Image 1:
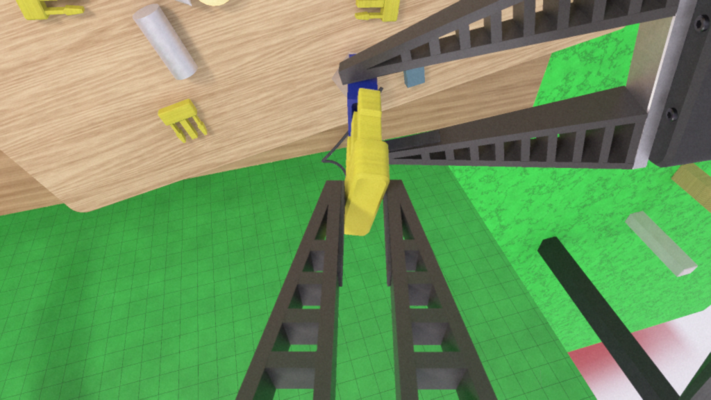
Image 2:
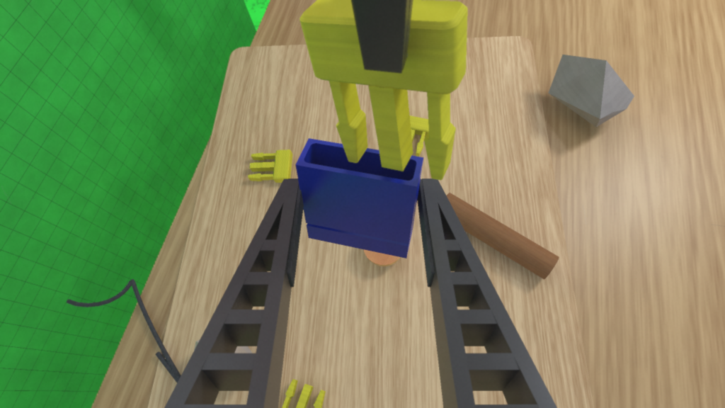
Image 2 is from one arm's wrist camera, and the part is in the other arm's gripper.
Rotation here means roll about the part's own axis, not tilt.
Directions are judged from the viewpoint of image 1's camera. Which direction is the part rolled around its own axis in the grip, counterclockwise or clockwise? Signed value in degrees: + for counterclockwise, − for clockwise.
-11
